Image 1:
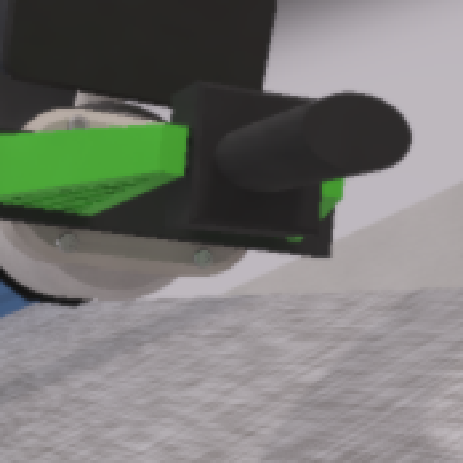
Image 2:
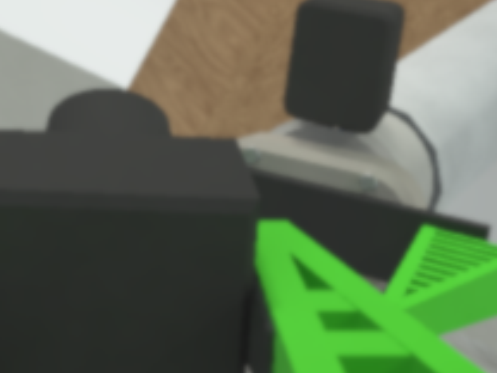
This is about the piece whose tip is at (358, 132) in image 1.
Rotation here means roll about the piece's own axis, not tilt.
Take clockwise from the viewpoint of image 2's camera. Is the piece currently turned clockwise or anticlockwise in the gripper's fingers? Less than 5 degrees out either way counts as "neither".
neither
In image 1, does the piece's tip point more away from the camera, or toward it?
Toward
